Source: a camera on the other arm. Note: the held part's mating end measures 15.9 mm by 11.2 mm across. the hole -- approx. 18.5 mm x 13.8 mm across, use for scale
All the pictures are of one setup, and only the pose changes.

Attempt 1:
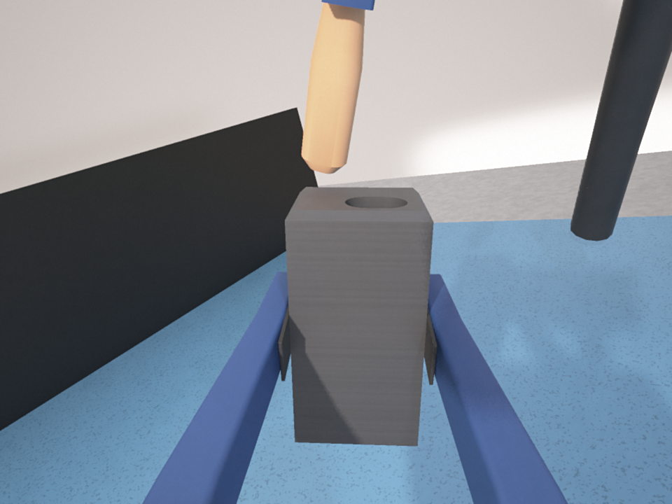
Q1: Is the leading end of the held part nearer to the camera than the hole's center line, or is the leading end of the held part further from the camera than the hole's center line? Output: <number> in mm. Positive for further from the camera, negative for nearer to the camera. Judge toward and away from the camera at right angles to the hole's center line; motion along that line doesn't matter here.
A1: 27.6

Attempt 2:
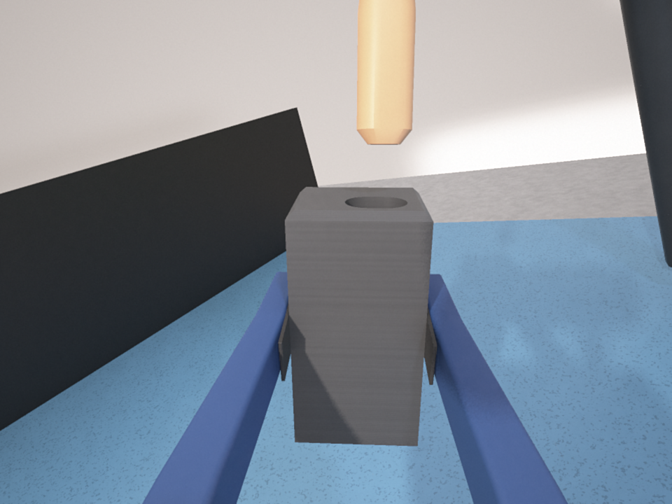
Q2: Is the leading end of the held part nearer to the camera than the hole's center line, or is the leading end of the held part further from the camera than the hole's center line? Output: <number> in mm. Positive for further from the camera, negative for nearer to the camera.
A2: 2.5

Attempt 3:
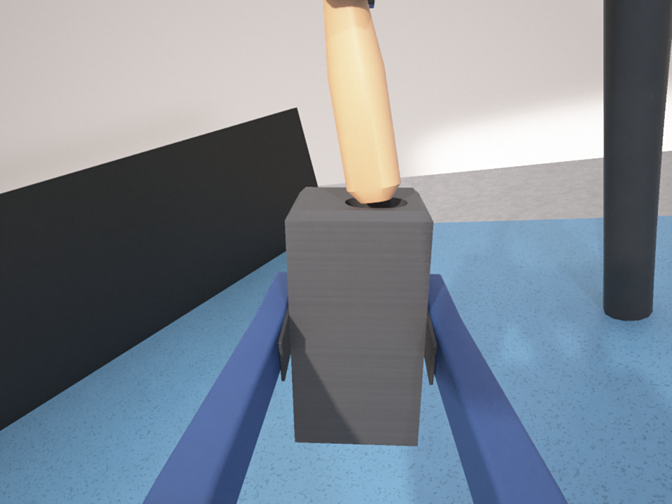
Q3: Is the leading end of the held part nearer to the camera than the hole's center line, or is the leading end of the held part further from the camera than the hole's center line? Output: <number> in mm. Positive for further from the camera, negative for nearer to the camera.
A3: -1.8

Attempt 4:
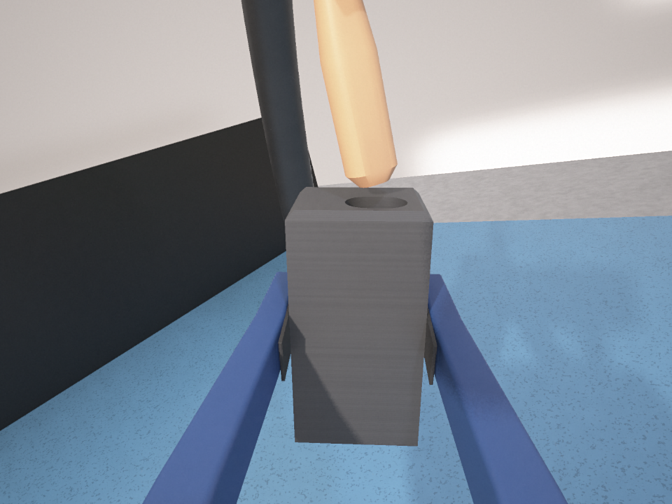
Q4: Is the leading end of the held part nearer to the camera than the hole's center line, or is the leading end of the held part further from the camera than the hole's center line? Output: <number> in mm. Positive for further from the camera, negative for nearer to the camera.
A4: 2.4

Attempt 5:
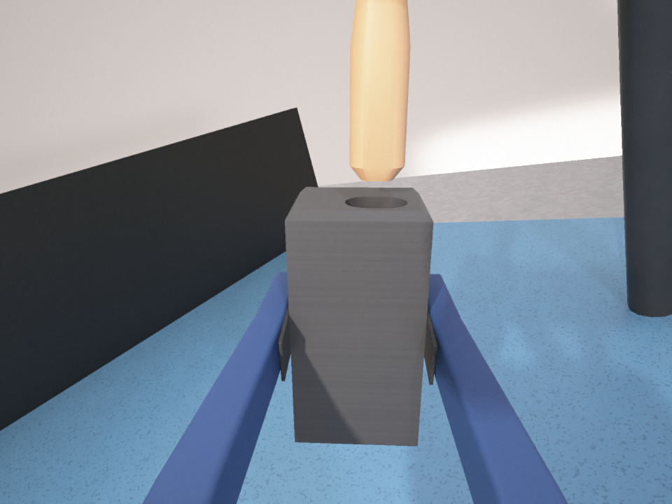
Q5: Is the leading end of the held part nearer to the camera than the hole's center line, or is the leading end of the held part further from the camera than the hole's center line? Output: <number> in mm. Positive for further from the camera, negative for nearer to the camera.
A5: 0.0

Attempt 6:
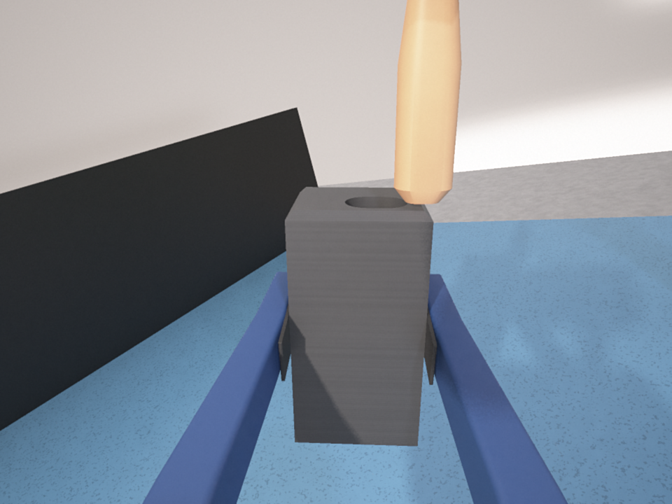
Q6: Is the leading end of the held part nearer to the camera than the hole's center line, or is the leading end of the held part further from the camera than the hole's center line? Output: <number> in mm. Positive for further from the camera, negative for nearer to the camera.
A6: -5.6

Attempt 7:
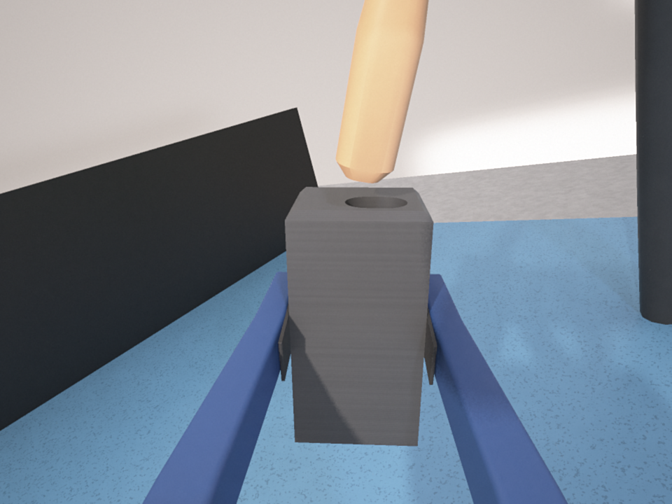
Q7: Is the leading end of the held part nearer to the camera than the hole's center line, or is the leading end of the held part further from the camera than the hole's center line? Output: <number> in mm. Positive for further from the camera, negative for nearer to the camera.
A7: -9.1

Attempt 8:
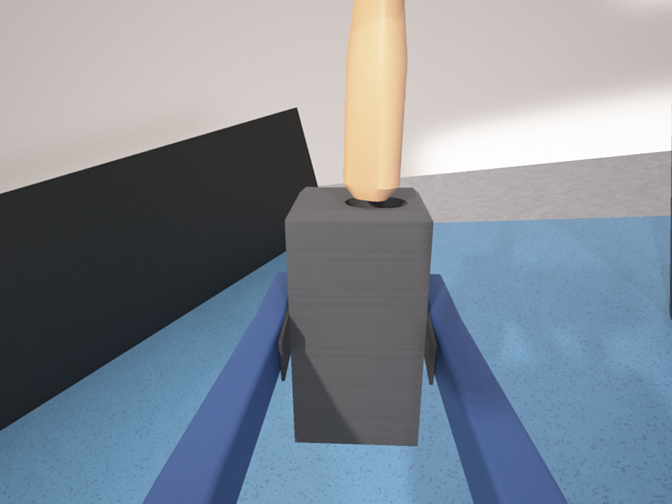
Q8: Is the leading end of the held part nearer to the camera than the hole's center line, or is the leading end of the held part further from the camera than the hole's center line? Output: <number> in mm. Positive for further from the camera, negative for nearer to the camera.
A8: -6.7
